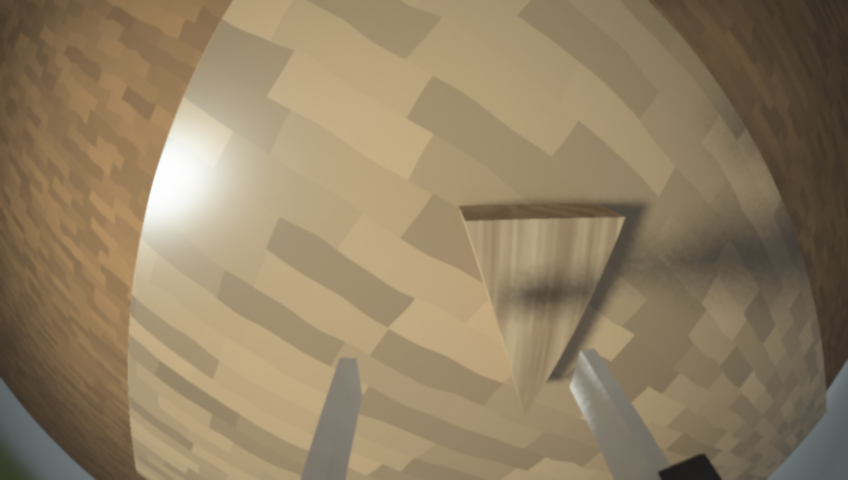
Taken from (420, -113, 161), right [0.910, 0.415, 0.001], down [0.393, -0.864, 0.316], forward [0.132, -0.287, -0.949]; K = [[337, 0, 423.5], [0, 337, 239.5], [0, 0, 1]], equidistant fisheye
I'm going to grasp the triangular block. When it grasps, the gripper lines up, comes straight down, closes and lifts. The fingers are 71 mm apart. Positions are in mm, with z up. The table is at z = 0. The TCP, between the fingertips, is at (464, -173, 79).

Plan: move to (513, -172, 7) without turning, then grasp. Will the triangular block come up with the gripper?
Yes

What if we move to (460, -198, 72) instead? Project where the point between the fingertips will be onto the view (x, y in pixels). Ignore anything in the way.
(427, 405)

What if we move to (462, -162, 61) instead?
(475, 318)

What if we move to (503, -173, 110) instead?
(592, 466)

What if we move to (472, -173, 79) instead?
(492, 382)
